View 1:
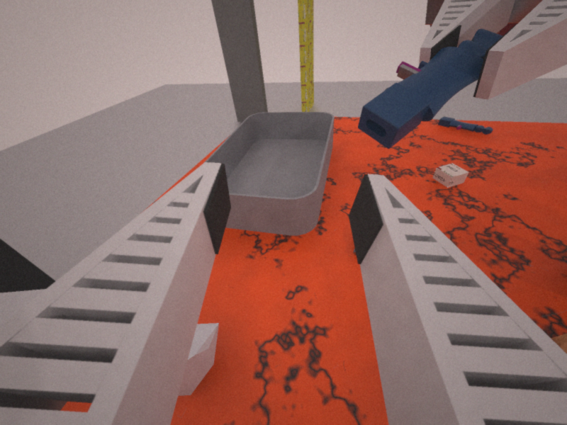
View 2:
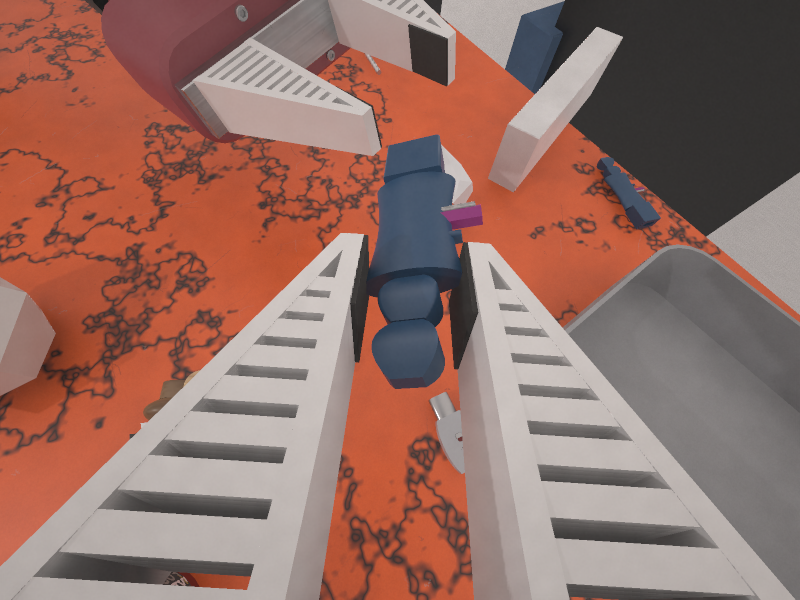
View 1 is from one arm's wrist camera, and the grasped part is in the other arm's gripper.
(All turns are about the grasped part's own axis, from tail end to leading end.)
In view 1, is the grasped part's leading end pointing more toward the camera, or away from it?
Toward

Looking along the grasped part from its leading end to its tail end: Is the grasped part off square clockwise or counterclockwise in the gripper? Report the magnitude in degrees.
Clockwise, 17 deg
